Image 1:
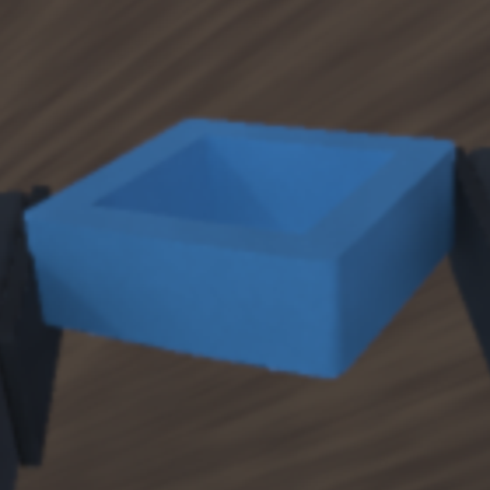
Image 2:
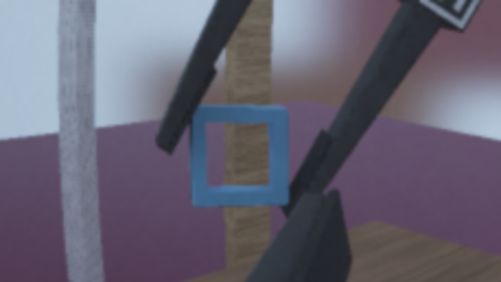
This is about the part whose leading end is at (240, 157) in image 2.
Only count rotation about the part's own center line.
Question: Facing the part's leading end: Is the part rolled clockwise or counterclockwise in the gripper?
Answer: counterclockwise
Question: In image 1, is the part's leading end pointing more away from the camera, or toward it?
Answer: away
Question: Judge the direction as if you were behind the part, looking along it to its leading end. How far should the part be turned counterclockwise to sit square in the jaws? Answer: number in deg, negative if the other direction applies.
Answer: 29
